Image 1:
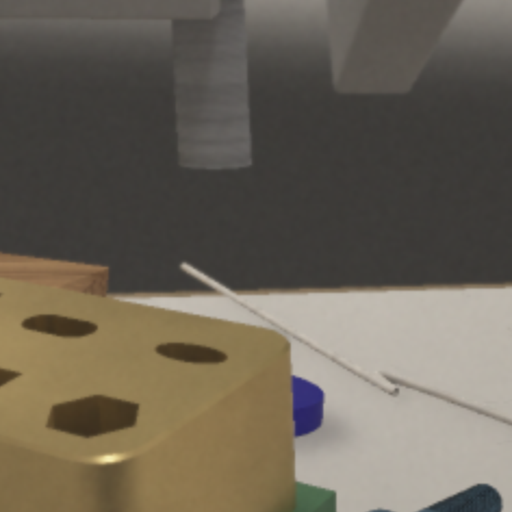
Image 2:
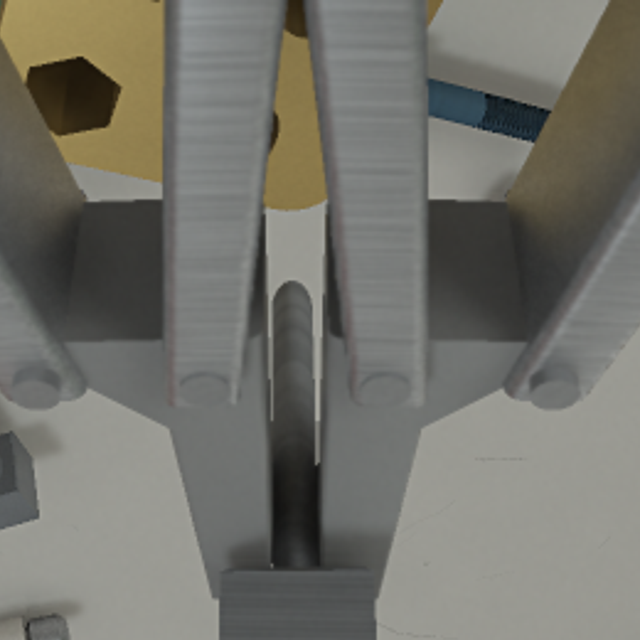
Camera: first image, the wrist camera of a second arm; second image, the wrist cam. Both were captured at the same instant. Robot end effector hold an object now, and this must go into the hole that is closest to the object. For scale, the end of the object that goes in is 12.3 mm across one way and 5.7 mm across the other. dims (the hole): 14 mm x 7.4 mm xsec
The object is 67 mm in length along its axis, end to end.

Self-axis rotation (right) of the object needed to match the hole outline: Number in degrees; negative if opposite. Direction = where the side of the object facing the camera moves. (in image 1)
-20
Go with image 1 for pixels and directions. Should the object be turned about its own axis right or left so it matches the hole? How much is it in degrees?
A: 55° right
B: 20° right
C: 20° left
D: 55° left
C
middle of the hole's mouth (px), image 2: (251, 139)
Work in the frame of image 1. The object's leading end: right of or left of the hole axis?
right
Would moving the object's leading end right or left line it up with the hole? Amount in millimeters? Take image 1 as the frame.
left, 5.8 mm
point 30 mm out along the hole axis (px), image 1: (181, 185)
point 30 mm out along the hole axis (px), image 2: (249, 278)
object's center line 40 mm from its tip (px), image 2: (296, 557)
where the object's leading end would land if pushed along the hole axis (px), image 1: (223, 341)
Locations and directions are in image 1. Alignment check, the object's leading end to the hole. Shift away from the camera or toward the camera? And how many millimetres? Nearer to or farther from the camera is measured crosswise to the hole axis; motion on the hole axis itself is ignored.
toward, 4.6 mm
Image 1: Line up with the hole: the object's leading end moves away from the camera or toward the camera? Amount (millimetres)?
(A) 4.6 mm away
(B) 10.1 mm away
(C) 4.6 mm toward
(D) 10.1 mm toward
C
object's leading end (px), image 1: (215, 164)
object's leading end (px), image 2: (292, 310)
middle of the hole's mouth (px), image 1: (190, 353)
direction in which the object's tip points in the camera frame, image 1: [0.08, 0.96, 0.27]
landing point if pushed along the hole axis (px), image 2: (289, 161)
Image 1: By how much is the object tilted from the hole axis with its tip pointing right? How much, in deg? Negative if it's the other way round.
0
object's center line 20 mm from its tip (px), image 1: (209, 47)
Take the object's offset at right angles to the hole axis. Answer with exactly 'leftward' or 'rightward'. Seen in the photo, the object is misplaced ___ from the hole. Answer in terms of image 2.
rightward
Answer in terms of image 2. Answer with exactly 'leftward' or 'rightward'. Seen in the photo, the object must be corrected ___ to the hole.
leftward
